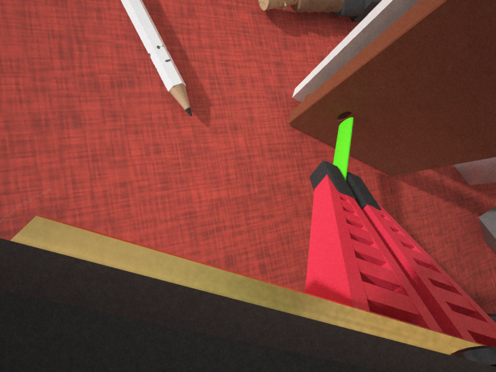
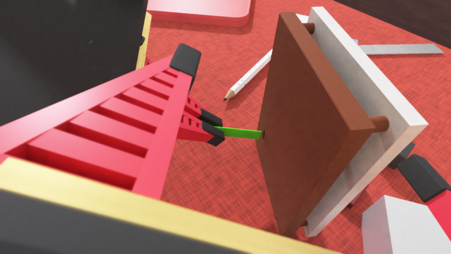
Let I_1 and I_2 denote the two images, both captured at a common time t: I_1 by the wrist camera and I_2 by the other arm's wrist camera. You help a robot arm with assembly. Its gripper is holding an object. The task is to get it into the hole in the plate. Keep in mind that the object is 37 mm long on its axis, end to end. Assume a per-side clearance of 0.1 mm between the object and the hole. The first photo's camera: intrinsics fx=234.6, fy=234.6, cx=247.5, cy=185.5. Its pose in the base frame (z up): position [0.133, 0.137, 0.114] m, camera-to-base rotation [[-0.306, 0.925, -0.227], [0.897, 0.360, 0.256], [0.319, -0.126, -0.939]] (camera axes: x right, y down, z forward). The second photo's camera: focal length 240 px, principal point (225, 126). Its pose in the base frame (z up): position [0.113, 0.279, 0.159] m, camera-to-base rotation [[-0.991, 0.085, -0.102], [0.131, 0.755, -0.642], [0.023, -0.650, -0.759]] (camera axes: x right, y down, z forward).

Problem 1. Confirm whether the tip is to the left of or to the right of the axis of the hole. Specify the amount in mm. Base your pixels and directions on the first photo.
1 mm right
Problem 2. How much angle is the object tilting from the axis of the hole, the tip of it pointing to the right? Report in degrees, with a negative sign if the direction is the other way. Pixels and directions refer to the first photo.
-4
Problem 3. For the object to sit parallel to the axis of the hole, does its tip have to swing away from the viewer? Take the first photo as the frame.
No
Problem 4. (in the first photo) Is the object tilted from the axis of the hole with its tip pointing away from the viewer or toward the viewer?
Away
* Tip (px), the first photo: (346, 121)
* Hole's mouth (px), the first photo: (343, 116)
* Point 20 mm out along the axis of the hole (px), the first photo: (332, 160)
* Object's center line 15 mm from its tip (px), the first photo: (342, 151)
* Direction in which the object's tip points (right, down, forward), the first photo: [0.29, -0.85, 0.44]
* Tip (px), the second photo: (260, 135)
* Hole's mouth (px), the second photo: (263, 134)
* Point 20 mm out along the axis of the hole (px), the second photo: (232, 137)
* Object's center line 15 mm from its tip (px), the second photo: (237, 133)
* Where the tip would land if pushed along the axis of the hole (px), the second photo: (264, 135)
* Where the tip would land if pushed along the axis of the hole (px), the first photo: (347, 116)
